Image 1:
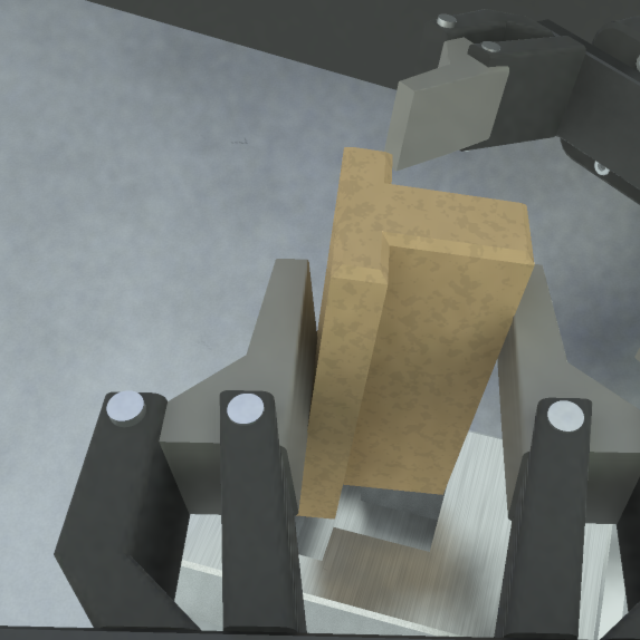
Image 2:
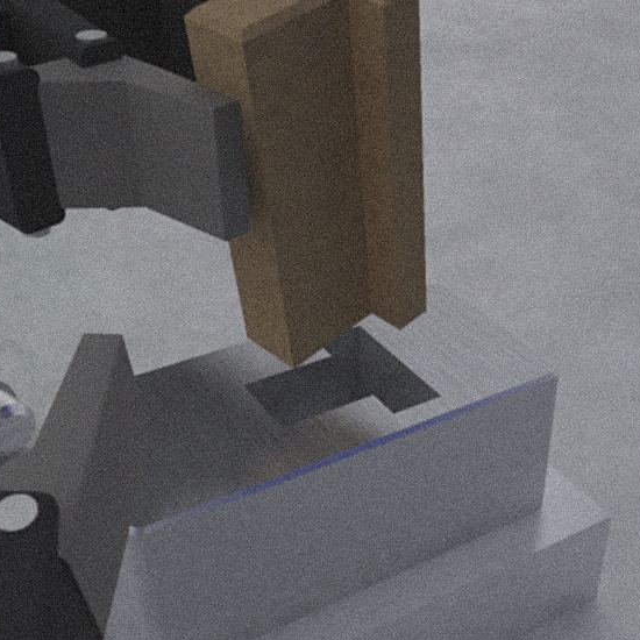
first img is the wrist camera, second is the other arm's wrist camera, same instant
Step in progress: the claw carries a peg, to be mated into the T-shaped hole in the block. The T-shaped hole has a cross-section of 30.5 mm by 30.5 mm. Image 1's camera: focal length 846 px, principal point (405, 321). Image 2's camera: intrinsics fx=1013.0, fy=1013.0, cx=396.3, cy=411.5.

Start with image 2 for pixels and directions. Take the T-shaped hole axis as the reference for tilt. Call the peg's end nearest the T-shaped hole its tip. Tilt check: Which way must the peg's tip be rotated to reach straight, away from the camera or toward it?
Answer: The tip must be rotated 10° toward the camera.
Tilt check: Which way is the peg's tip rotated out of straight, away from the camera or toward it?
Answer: The tip is rotated 10° away from the camera.
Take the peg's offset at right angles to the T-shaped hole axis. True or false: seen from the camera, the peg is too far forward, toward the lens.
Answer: True
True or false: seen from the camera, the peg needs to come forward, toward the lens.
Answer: False
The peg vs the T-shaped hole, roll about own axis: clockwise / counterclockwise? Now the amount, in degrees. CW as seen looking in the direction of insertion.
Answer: Counterclockwise, 14 degrees
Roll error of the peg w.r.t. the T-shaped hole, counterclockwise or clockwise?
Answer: Counterclockwise
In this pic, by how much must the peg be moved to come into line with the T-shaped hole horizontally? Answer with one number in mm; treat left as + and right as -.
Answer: -1 mm
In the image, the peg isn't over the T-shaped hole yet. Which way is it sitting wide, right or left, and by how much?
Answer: Left, 1 mm
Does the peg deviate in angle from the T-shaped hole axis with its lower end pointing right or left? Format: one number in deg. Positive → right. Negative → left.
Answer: 4
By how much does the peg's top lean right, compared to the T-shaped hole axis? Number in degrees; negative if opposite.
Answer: -4
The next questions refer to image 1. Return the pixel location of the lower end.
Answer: (371, 462)
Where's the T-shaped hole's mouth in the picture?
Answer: (366, 496)
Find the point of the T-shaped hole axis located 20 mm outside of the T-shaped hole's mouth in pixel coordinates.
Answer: (362, 447)
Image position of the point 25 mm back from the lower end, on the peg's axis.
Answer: (393, 381)
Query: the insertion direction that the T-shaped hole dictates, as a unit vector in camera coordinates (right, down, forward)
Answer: [-0.01, 0.61, 0.79]
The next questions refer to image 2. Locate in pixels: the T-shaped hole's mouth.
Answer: (332, 381)
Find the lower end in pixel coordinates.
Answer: (324, 320)
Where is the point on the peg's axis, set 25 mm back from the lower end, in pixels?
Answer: (311, 207)
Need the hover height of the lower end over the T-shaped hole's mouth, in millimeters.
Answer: 14 mm
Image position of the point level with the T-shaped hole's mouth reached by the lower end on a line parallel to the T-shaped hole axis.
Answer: (327, 384)
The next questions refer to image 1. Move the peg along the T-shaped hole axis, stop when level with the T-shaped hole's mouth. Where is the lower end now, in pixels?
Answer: (373, 495)
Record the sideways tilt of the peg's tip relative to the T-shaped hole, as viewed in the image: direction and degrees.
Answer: Left, 10°
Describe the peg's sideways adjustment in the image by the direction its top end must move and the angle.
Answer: Left, 10°
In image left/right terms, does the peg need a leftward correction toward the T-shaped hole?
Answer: Yes
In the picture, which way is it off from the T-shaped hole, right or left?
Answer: right
